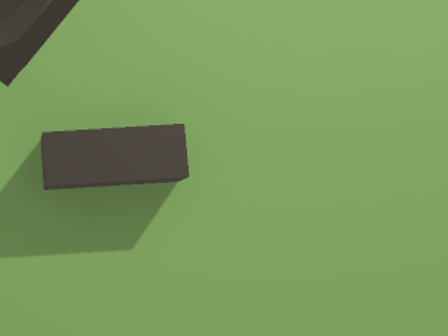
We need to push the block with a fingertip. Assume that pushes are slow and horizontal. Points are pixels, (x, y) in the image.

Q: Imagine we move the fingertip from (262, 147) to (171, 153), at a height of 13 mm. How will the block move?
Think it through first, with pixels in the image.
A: In the image, it goes mostly left.
The center of mass is at (112, 157).
The push's line passes through the center of mass.
Pushing left, through the center of mass, slides it with almost no turn.
Answer: It slides along with almost no turn.
